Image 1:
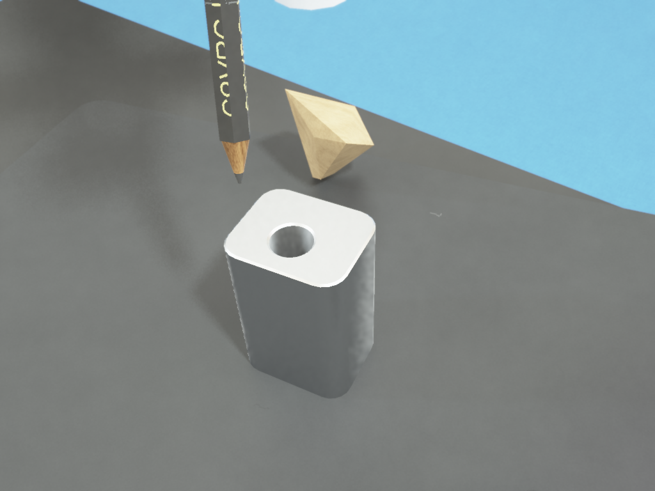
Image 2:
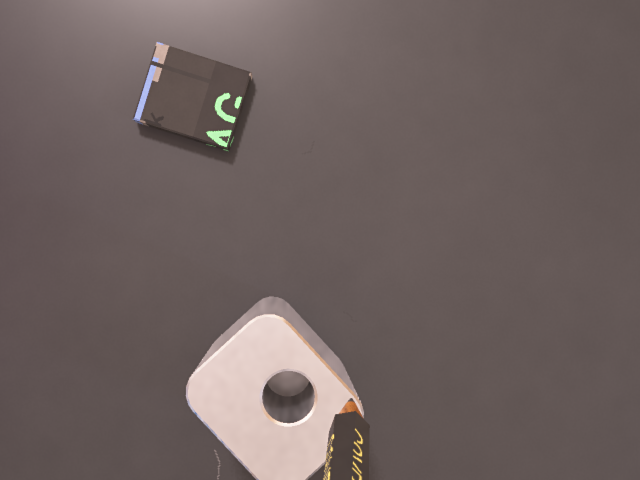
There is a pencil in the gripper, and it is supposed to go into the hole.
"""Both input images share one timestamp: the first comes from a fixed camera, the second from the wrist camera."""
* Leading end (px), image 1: [239, 183]
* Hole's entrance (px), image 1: [291, 239]
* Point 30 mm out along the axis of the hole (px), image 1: [283, 169]
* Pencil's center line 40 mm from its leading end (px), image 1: [225, 36]
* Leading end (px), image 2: [351, 399]
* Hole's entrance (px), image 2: [288, 397]
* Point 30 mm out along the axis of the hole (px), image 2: [289, 423]
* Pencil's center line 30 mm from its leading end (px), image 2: [346, 471]
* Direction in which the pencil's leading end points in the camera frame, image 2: [0.08, -0.29, 0.95]
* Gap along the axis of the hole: 34.8 mm
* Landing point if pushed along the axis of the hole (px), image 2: [340, 373]
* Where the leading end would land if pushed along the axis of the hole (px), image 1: [254, 266]

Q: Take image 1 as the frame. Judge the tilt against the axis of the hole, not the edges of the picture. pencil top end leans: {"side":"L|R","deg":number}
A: {"side":"R","deg":3}

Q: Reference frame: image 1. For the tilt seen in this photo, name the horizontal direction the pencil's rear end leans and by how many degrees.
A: Right, 3°

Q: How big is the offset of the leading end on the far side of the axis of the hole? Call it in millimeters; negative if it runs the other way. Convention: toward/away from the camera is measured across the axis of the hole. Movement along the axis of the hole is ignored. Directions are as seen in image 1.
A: -9.7

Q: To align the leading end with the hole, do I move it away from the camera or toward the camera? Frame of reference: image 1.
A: Away

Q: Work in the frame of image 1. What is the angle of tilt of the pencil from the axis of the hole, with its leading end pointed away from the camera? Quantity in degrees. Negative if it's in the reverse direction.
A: -17

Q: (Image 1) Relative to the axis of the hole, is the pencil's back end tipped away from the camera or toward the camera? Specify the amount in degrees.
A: Away, 17 degrees

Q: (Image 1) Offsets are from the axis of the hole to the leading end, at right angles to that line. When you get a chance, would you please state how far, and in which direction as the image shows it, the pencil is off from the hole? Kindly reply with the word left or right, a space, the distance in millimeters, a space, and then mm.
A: left 13.1 mm

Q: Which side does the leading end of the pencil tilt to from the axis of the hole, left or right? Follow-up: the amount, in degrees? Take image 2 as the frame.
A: Right, 7 degrees

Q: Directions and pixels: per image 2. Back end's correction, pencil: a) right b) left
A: a
